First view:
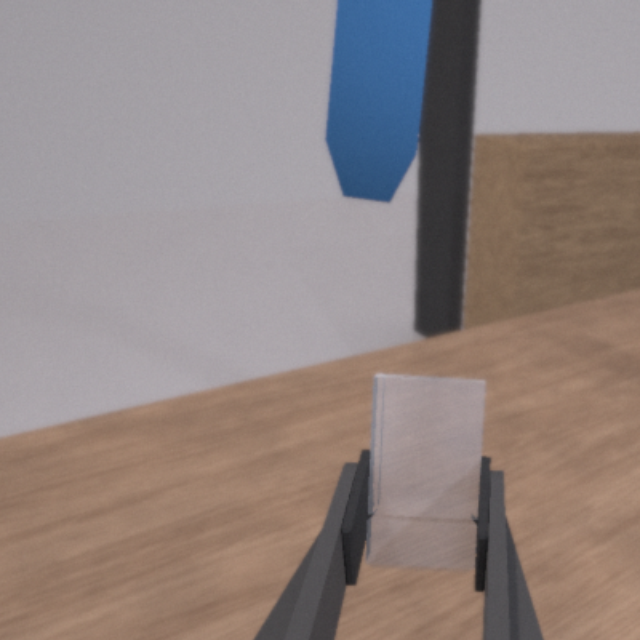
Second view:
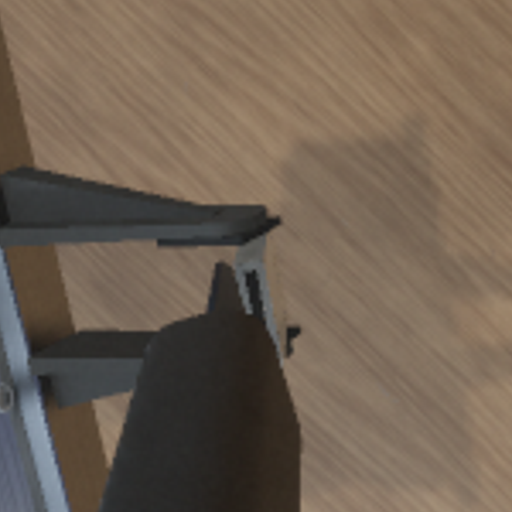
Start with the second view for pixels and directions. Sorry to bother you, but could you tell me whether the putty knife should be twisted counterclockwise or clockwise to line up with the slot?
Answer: Clockwise
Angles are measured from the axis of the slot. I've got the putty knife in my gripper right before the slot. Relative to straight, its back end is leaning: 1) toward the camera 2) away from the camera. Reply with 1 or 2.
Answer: 2
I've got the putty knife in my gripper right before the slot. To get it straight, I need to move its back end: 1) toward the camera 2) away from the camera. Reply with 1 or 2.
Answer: 1
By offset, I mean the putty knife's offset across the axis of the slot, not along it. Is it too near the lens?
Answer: Yes
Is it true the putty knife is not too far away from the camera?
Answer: Yes
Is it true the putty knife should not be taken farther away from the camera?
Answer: No
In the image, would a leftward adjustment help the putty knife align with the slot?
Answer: No
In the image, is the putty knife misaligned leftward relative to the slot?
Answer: Yes
